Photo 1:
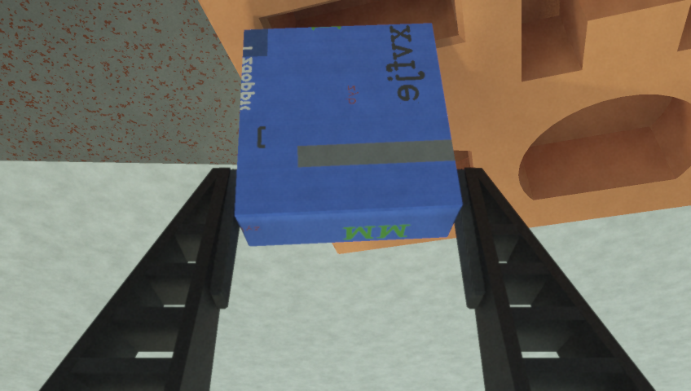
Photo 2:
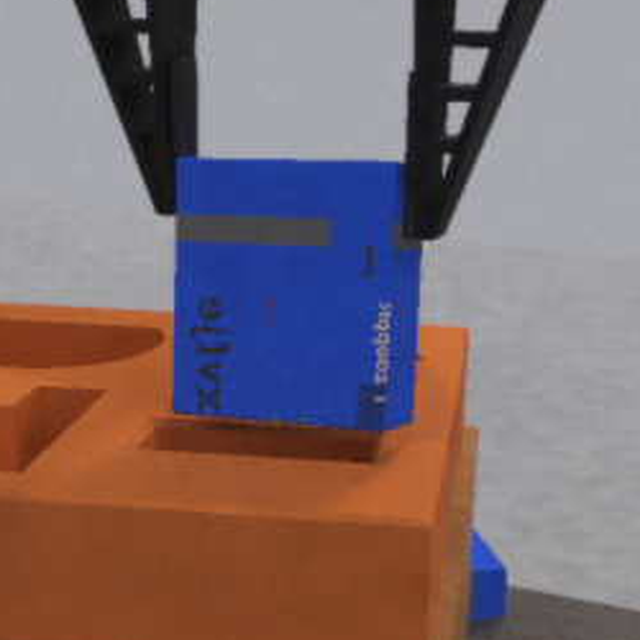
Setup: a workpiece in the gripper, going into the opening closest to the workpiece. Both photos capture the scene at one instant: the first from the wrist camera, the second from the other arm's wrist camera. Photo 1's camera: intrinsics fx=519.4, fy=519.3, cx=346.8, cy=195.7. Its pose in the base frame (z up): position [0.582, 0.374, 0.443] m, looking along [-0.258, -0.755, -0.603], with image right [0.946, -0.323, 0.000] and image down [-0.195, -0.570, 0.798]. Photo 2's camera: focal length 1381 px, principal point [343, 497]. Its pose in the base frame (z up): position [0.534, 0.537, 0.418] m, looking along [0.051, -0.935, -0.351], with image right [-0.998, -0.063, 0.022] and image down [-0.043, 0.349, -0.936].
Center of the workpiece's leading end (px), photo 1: [338, 49]
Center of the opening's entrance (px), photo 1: [364, 30]
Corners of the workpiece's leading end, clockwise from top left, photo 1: [244, 28], [431, 21], [422, 67], [254, 73]
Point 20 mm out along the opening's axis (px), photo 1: [366, 89]
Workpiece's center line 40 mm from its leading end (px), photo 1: [348, 209]
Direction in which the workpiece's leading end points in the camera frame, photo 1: [-0.05, -0.89, 0.45]
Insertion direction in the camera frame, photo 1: [0.00, -0.80, 0.60]
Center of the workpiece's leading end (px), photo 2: [292, 418]
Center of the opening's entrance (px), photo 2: [257, 439]
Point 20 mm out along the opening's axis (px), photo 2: [257, 329]
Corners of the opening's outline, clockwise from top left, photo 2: [154, 419], [377, 433], [367, 461], [131, 446]
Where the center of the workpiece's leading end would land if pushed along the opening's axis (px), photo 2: [291, 440]
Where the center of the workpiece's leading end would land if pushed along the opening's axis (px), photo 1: [338, 37]
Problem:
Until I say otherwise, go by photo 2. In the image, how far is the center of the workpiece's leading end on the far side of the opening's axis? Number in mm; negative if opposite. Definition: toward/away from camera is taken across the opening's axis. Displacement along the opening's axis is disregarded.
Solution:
-0.6
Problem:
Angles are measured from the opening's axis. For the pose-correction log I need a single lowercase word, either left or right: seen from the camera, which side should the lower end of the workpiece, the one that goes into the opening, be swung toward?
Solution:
right
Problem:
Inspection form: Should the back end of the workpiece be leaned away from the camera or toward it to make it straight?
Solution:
The back end should be leaned 11° toward the camera.
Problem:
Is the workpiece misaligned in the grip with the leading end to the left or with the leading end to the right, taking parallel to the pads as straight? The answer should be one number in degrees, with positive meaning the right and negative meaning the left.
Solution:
+3
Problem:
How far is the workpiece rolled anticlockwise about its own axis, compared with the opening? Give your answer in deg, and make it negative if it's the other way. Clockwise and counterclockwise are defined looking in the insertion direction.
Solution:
-15
